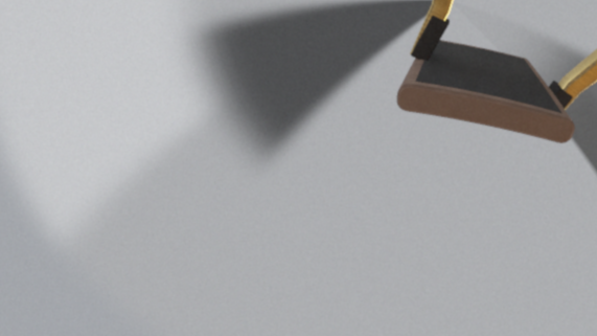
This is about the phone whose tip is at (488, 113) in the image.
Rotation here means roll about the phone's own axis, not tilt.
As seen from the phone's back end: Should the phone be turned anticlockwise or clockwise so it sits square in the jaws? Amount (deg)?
Anticlockwise, 18°

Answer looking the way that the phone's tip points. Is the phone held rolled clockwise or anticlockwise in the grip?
Clockwise

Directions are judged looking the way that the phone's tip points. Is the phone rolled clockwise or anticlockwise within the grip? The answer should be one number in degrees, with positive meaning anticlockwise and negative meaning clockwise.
-18

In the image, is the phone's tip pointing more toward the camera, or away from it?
Toward

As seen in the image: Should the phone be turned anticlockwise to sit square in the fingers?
No
